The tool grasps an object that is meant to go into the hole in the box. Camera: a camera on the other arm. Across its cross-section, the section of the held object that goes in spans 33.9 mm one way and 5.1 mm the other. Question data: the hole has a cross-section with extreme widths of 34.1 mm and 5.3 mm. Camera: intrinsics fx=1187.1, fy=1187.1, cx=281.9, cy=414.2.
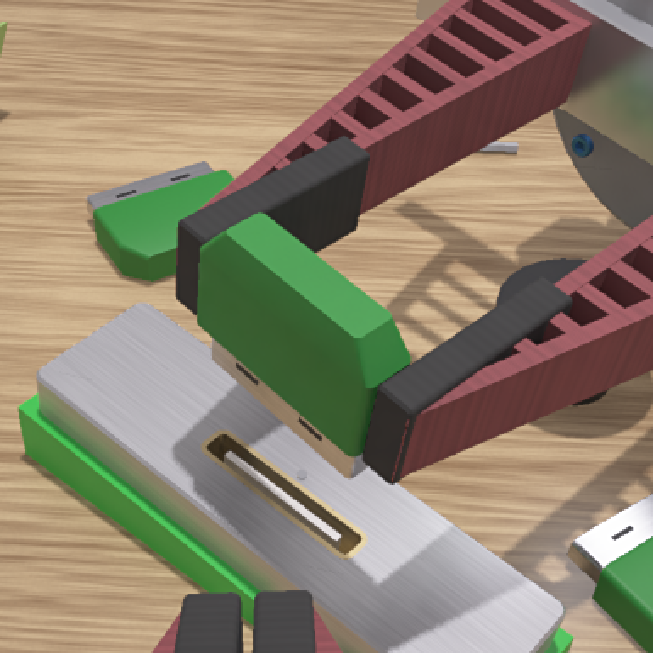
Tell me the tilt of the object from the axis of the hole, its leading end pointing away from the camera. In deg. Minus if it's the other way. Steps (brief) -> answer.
If it were straight, the object would be seen about 41° from end-on
It's seen about 41° from end-on
Its rear end leans 41 - 41 = 0°
Answer: 0
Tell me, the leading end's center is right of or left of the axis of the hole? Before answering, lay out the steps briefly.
Leading end at (287, 409), hole at (282, 492)
Gap along the axis ≈ 24.9 mm
Pushed straight in, it lands at (274, 499)
Its miss has a component of 6.8 px left
Scale that way ≈ 5.54 px/mm
Offset = 6.8 / 5.54 = 1.2 mm
Answer: Left
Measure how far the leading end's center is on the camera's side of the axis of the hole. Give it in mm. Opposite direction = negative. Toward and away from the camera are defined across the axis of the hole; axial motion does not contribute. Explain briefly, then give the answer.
Leading end at (287, 409), hole at (282, 492)
Gap along the axis ≈ 24.9 mm
Pushed straight in, it lands at (274, 499)
Its miss has a component of 8.3 px towards the camera
Scale that way ≈ 4.46 px/mm
Offset = 8.3 / 4.46 = 1.9 mm
Answer: 1.9
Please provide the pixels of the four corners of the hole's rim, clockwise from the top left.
(203, 447), (223, 432), (364, 538), (345, 556)
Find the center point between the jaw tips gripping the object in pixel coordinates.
(281, 350)
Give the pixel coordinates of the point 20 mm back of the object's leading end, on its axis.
(299, 324)
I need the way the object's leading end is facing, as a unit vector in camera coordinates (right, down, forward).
[-0.09, 0.64, 0.76]
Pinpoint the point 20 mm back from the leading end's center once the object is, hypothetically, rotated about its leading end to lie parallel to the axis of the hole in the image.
(299, 324)
